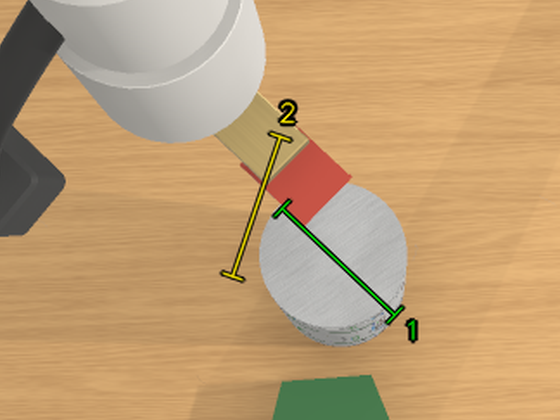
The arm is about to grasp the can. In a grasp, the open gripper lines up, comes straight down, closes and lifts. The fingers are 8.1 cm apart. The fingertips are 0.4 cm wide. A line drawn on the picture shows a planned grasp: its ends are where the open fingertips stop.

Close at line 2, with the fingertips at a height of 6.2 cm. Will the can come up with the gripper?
No.
